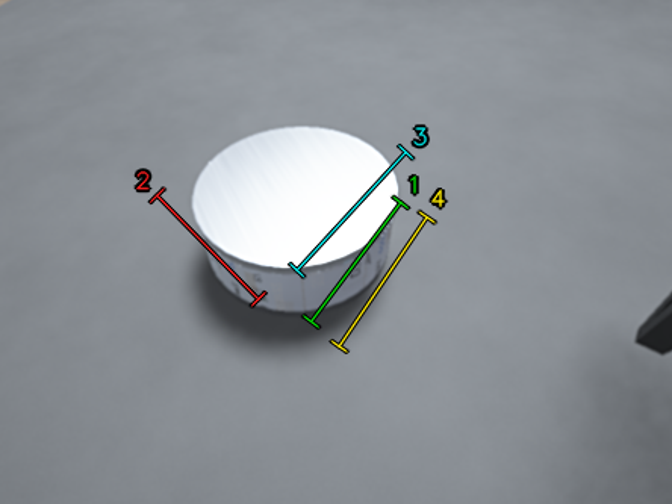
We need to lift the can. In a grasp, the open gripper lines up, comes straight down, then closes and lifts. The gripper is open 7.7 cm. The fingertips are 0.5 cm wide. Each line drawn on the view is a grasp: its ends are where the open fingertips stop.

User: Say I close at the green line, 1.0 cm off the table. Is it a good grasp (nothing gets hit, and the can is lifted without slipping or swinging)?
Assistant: No
